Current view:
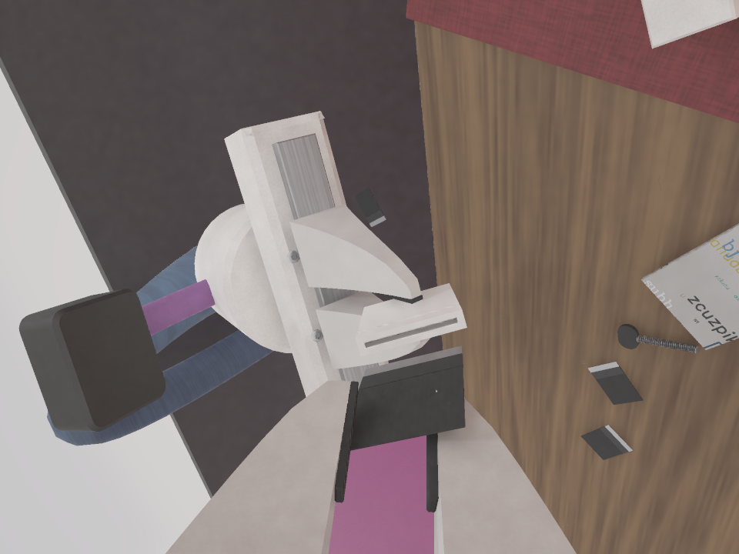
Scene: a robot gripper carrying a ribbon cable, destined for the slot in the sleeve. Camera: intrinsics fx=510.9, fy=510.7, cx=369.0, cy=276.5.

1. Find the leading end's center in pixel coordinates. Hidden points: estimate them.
(412, 358)

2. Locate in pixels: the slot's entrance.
(410, 333)

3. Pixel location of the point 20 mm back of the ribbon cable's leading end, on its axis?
(405, 402)

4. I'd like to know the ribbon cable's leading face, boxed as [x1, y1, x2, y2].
[367, 346, 460, 370]

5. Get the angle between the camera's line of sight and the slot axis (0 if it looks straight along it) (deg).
17 degrees

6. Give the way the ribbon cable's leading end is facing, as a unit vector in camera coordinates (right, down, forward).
[0.16, -0.30, 0.94]

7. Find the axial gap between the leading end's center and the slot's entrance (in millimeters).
10.6 mm

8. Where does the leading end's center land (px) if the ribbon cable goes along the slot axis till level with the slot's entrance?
(411, 344)

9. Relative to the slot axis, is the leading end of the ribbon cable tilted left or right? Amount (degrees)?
Right, 6 degrees

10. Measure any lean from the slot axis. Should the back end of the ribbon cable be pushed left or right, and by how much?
Right, 6°

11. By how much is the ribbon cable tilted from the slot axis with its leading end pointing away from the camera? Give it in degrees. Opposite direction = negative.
-6

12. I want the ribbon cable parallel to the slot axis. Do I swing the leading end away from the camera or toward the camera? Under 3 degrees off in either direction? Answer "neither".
Away

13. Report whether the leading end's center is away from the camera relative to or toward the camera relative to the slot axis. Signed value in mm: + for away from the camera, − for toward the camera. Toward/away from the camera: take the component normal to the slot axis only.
+3.1

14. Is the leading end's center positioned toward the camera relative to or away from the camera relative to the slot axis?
Away

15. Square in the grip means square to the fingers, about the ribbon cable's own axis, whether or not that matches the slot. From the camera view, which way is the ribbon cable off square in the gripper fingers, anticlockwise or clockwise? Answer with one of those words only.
anticlockwise

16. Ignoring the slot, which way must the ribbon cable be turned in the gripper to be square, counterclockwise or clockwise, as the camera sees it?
It must be turned clockwise in the gripper.
